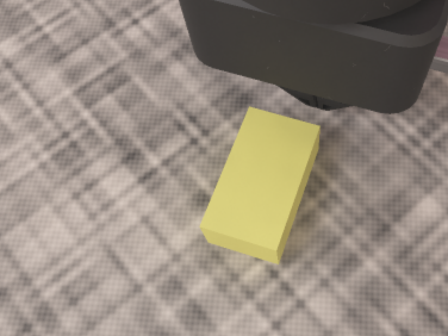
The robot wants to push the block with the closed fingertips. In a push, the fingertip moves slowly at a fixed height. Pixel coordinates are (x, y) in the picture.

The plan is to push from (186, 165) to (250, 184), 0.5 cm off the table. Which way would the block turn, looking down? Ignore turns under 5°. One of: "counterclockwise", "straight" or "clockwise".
straight
